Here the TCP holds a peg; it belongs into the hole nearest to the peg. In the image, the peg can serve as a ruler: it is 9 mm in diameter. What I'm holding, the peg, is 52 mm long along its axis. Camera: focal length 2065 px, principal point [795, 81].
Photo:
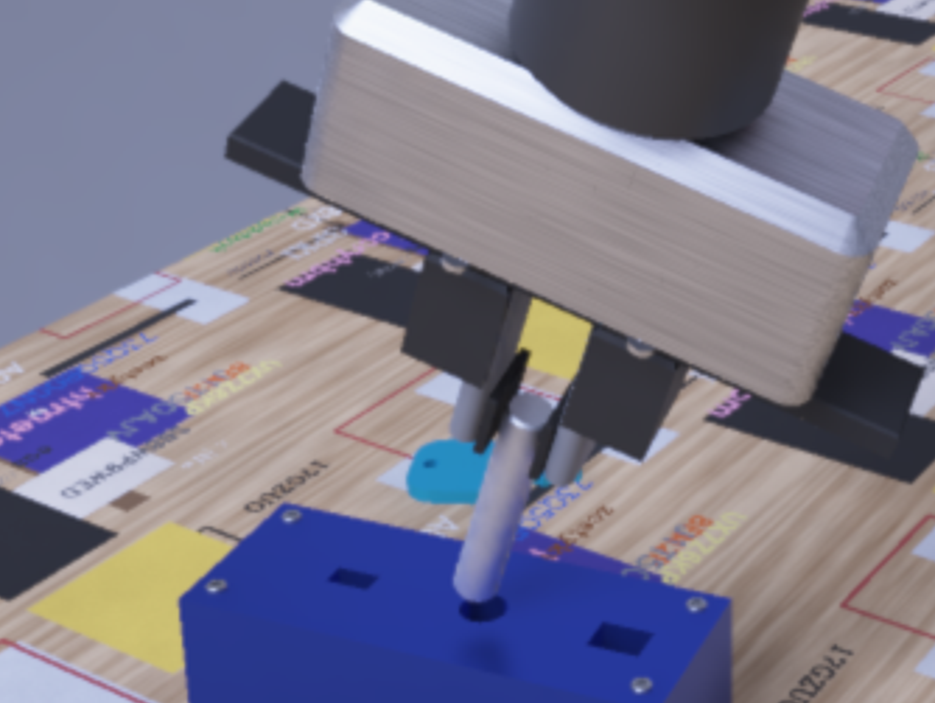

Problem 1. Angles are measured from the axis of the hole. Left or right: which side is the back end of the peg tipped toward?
Right

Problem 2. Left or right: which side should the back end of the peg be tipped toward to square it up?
Left

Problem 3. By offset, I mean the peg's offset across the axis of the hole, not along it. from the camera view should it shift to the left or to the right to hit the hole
to the right

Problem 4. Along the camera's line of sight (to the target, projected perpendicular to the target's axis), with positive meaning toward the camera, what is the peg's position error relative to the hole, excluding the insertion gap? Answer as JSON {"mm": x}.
{"mm": 2.6}

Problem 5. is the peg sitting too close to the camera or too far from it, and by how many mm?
too close to the camera, 2.6 mm

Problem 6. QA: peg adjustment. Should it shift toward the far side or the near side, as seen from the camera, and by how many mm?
Far side, 2.6 mm

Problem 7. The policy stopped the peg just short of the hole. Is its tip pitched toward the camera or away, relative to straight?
Its tip is pitched away from the camera.
